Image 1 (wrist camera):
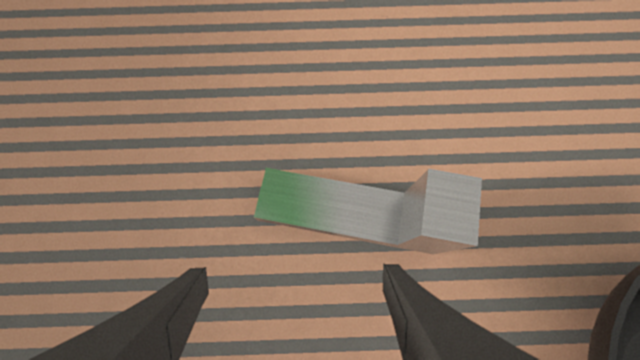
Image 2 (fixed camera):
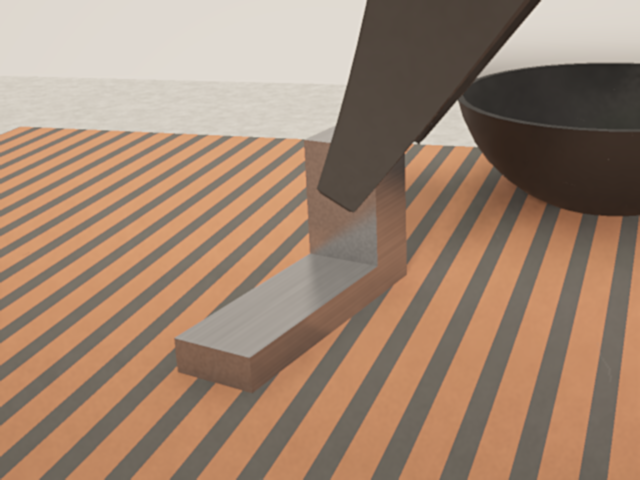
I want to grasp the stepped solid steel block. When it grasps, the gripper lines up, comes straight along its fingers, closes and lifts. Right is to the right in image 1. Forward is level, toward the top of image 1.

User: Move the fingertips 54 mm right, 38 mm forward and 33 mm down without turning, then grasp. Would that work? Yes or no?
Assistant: Yes

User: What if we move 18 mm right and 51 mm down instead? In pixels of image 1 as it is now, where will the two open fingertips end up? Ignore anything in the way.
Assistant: (274, 279) and (401, 276)

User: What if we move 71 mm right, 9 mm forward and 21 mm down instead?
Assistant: (384, 258) and (533, 255)

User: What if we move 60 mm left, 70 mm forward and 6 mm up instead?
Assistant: (74, 106) and (232, 103)

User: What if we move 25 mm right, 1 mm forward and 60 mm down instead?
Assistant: (288, 276) and (408, 274)

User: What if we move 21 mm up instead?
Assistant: (185, 281) and (393, 277)
